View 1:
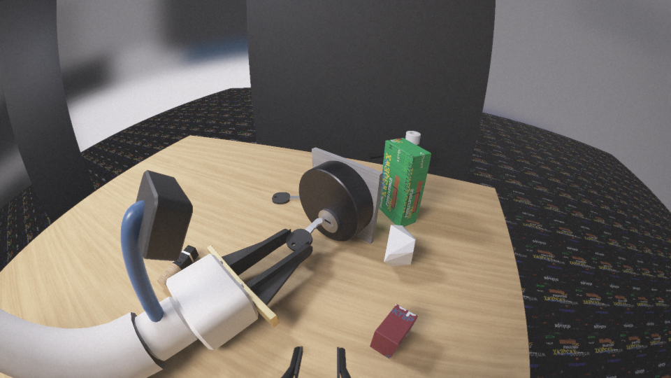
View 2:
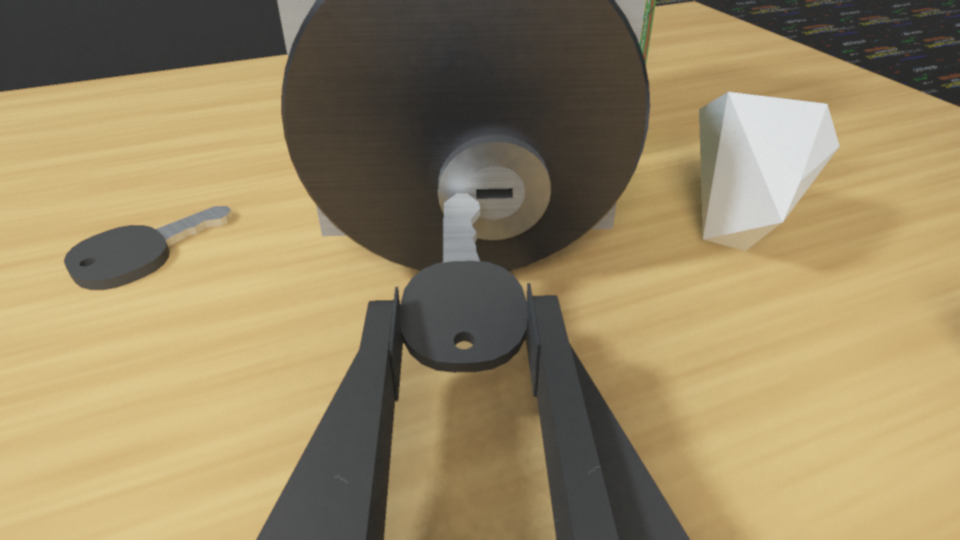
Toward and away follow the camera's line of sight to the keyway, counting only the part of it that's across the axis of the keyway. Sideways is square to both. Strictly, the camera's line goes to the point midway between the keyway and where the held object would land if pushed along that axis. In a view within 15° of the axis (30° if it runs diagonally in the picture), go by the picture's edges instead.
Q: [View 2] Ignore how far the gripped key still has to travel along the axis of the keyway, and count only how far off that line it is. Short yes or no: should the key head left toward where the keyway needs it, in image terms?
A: No

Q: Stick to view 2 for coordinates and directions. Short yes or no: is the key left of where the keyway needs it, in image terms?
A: Yes

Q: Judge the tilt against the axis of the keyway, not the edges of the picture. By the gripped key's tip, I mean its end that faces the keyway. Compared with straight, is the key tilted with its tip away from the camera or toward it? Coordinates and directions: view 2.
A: It's tilted with its tip toward the camera.

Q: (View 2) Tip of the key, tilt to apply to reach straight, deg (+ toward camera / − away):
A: -12.5°
